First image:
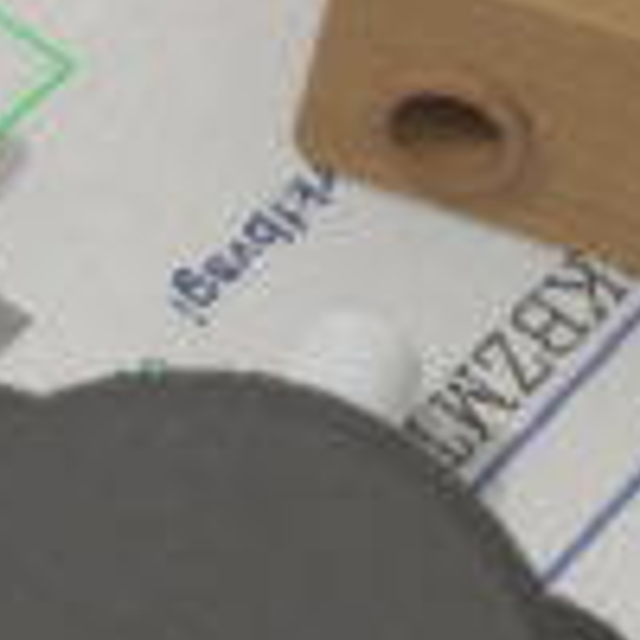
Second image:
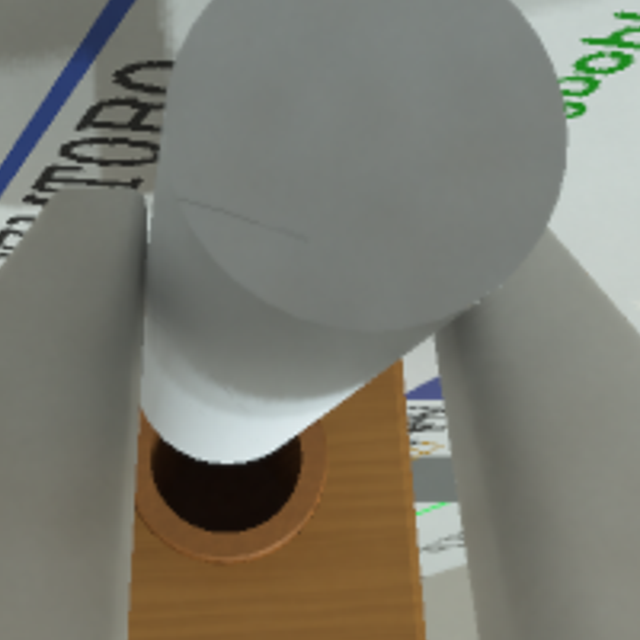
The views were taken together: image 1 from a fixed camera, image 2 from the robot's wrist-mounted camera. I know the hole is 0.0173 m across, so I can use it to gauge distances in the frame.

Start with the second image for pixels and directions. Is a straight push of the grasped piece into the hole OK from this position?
No. Swing the grasped piece's tail end 4° left and 7° toward the top of the picture, pivoting on its tip. Then slide it straight in.
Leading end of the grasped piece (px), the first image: (362, 359)
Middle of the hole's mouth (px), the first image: (446, 136)
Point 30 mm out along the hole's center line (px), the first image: (387, 293)
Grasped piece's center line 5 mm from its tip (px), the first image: (350, 383)
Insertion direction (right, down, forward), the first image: [0.39, -0.71, 0.58]
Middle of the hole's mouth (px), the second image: (226, 457)
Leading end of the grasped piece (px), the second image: (226, 369)
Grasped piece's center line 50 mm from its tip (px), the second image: (278, 281)
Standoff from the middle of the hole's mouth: 42 mm
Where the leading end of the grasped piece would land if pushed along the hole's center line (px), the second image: (226, 456)
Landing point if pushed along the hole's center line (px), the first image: (445, 136)
